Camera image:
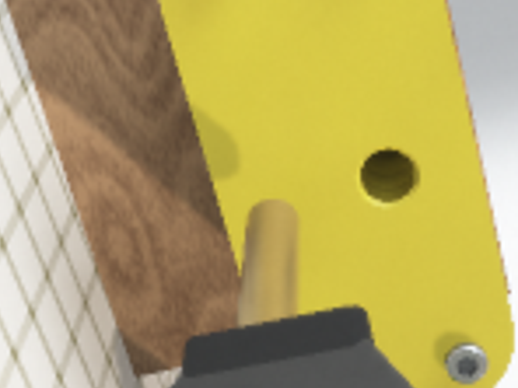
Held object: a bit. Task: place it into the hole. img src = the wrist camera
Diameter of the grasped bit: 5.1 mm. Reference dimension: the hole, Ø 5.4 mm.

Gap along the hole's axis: 4.5 mm
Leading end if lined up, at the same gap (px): (388, 191)
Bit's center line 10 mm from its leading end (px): (270, 270)
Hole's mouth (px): (387, 177)
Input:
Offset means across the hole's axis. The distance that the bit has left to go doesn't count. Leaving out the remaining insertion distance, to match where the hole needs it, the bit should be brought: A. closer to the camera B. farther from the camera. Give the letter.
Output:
A
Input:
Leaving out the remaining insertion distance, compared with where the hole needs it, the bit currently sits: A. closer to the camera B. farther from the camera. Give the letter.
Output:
B
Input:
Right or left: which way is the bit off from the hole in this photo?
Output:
It's off to the left.
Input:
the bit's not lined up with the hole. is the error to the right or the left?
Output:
to the left
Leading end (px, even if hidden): (273, 220)
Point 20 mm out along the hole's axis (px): (392, 246)
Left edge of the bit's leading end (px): (252, 219)
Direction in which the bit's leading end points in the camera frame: [0.03, -0.51, 0.86]
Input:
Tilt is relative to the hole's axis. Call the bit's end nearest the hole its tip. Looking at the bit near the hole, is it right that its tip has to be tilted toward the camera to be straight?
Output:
No
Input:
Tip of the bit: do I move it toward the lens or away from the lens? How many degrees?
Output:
Away from the lens, 8°
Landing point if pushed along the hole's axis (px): (276, 206)
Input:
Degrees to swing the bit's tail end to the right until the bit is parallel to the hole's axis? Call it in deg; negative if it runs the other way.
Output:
-3
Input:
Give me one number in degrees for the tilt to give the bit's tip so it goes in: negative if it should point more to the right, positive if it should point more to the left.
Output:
-3°
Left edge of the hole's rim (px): (360, 175)
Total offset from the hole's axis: 11.3 mm
